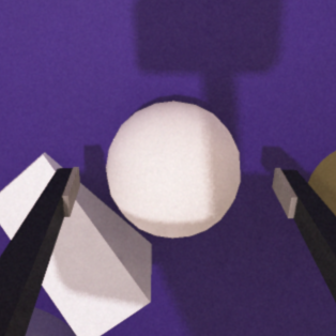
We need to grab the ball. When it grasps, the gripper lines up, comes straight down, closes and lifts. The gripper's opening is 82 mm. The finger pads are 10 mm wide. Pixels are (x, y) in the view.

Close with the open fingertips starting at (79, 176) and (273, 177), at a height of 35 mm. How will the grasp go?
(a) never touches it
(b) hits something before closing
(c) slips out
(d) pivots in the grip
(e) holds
e
